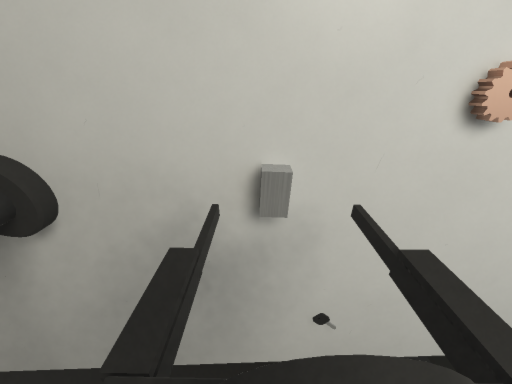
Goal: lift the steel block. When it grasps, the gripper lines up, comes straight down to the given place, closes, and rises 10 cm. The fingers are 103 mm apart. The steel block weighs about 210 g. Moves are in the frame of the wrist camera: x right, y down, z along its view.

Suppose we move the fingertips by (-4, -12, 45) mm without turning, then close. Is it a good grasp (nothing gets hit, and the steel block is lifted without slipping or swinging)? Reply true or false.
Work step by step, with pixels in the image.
Open fingertips: (223, 194) and (325, 194)
Their height above the table: 8 mm
Way in: clear.
The fingers overlap it by 12 mm from their tips.
Width at the pads: 27 mm
Once gripped, the pads press on it head-on.
Weight: about 210 g
Center of mass: (274, 191), 5 mm horizontally from the middle of where it's gripped
The pads can hold that.
Answer: true

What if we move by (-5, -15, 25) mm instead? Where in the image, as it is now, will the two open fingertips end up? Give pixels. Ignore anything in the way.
(219, 190) and (332, 191)

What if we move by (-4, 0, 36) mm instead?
(222, 206) and (329, 206)

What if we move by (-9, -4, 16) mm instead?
(212, 203) and (332, 203)

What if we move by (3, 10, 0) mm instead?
(223, 221) and (356, 222)

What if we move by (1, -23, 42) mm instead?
(228, 182) and (332, 182)

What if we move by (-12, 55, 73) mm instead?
(220, 251) and (310, 251)

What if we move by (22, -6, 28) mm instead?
(248, 200) and (360, 200)

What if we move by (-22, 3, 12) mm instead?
(195, 211) and (318, 211)
